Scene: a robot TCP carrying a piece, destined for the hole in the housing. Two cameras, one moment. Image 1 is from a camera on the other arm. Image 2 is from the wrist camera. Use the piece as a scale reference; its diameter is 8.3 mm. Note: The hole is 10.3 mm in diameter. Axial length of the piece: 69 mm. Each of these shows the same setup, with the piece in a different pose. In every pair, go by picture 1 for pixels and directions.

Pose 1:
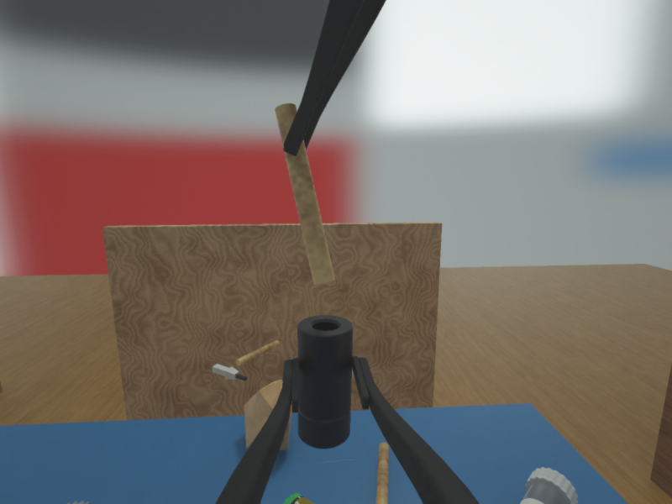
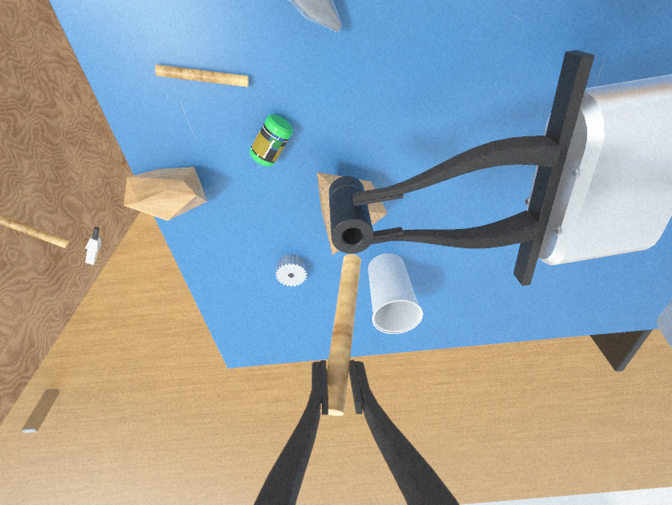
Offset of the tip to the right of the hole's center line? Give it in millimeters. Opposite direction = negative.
-0.6
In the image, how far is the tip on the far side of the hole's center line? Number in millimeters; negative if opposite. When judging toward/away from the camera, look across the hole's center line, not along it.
1.6
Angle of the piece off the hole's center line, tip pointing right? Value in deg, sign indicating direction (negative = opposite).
13.4
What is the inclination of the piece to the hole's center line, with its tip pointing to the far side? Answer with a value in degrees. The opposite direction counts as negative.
-10.9
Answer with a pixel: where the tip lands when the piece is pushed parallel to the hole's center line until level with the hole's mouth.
(324, 323)
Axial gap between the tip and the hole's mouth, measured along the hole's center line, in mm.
16.8 mm

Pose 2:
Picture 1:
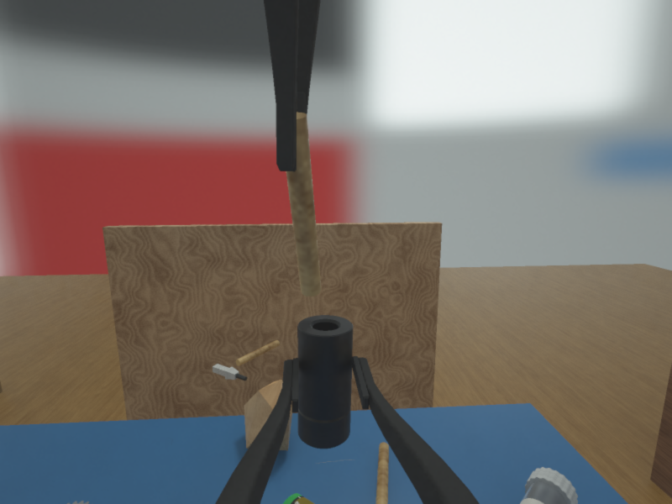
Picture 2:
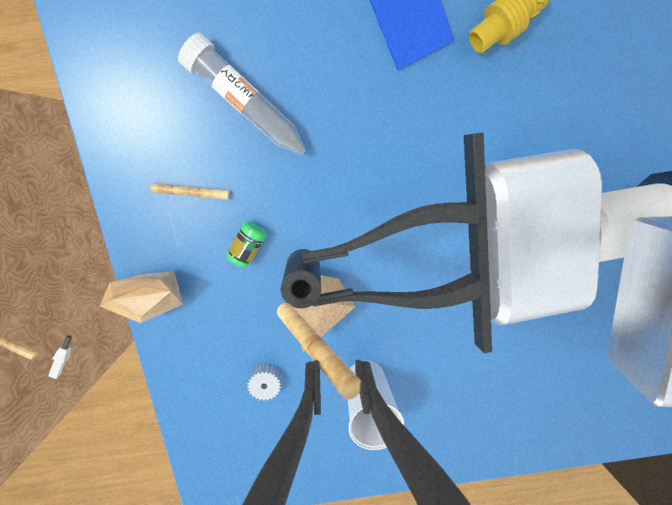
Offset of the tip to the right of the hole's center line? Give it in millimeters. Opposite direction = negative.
-5.8
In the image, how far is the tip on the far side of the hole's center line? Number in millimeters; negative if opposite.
8.6
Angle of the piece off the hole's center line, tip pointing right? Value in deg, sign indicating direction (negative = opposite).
4.3
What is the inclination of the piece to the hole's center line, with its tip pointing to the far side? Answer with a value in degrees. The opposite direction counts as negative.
23.6
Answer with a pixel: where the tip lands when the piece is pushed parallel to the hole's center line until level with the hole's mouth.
(310, 316)
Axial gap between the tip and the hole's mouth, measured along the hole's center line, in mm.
11.5 mm

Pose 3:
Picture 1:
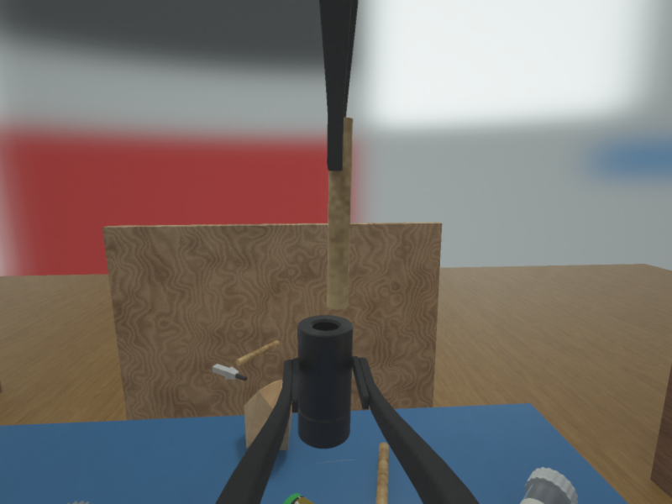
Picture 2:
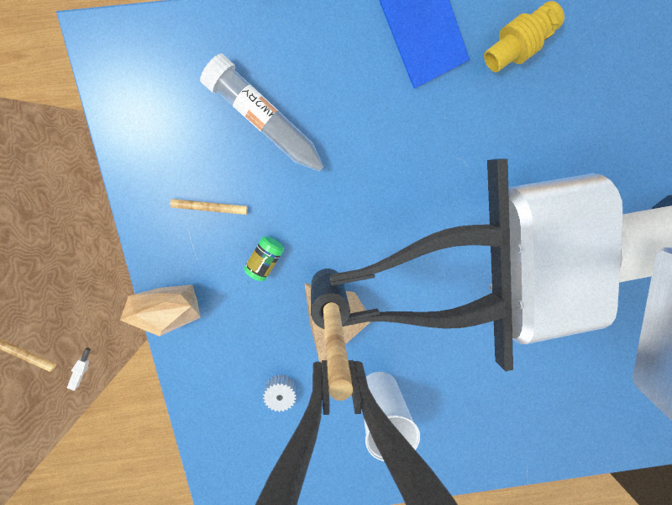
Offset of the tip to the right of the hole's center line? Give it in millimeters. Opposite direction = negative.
4.6
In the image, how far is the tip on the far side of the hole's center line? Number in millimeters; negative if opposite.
-0.4
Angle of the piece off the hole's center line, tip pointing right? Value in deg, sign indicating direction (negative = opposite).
0.0
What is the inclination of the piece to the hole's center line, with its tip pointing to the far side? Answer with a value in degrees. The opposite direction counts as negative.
0.0
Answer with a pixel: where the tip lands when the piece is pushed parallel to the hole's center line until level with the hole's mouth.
(337, 325)
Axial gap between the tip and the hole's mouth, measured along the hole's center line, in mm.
7.9 mm

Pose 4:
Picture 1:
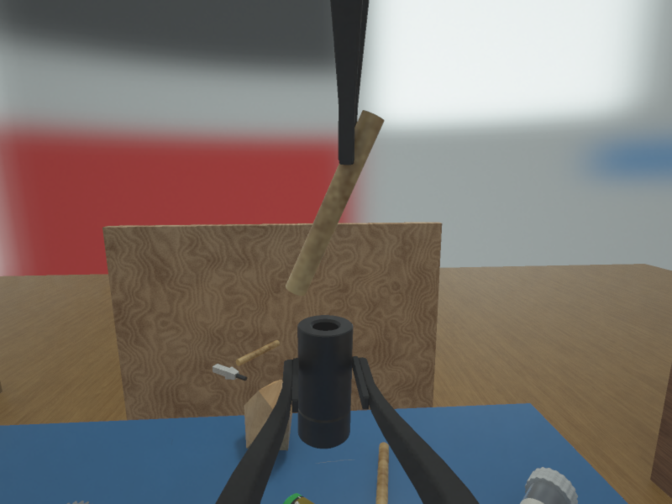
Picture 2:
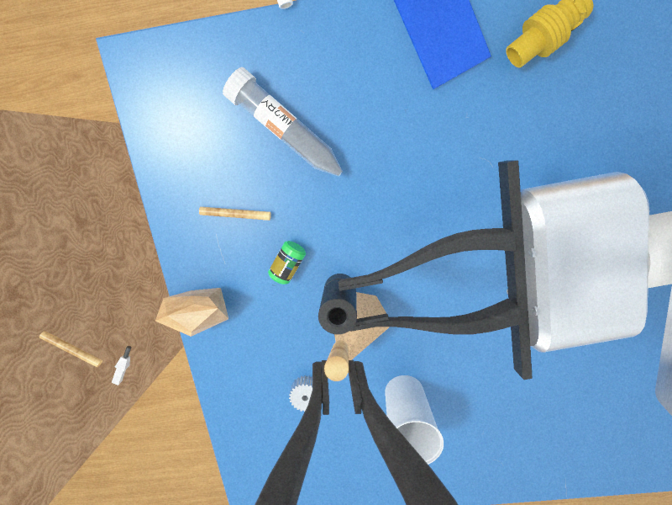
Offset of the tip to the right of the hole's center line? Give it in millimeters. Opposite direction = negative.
-11.5
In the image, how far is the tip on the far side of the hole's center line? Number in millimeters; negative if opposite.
-0.6
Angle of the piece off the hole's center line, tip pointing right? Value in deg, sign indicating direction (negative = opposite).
-22.9
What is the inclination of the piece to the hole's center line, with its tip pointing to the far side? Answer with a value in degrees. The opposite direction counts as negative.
4.2
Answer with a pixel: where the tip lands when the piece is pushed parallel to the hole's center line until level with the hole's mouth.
(295, 325)
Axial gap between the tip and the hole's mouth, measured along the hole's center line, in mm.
14.2 mm
